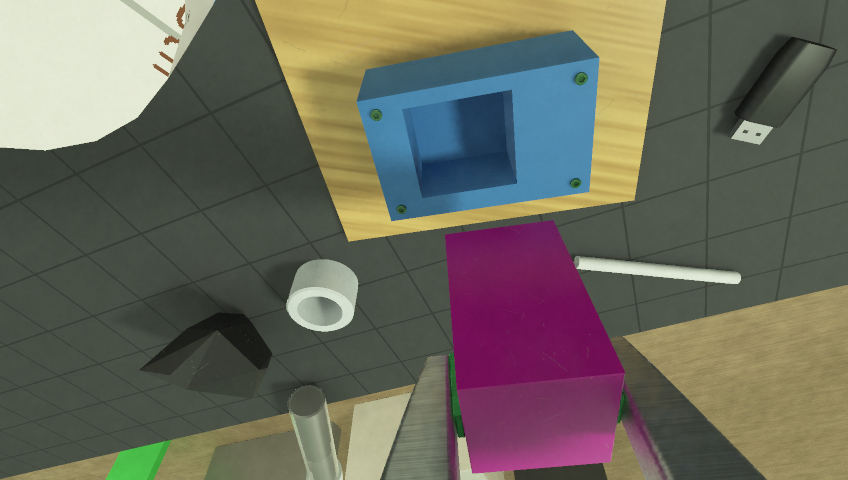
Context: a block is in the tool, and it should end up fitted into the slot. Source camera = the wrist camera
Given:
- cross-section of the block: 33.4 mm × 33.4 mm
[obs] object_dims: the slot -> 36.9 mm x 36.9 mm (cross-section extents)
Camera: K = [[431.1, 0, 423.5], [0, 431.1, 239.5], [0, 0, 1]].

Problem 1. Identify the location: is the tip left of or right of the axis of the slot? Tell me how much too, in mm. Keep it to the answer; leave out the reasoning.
Right, 5.7 mm

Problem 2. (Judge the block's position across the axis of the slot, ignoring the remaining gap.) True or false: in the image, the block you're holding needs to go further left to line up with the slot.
True

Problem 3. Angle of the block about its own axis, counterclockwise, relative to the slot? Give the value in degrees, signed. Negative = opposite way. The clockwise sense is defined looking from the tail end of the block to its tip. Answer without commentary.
-1

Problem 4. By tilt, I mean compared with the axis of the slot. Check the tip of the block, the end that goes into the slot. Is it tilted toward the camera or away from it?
Away from it

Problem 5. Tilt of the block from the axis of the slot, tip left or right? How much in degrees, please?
Left, 1°

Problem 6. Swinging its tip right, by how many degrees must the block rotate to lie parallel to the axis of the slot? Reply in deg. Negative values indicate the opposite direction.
1

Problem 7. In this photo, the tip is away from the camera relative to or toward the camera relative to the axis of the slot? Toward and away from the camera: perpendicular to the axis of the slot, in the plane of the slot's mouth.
Away

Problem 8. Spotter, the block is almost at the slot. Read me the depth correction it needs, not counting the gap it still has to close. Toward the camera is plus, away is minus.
+26.3 mm

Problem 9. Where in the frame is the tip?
(501, 268)

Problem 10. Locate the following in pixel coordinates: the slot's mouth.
(463, 148)

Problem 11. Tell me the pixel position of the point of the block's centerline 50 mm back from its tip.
(533, 401)

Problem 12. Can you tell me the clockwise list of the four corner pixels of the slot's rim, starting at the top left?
(401, 109), (512, 89), (516, 183), (421, 198)

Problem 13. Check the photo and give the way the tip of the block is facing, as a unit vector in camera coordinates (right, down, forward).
[0.00, -0.57, 0.82]

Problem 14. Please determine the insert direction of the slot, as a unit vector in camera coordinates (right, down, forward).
[0.00, -0.64, 0.76]

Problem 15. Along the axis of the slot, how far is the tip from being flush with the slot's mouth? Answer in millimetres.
36.8 mm

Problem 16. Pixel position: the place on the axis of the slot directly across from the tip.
(471, 209)

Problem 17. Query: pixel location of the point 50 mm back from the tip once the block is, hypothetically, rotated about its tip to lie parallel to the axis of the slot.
(530, 412)

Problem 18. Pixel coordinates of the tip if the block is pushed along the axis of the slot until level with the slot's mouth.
(488, 204)

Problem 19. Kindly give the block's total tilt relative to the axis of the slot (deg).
5°
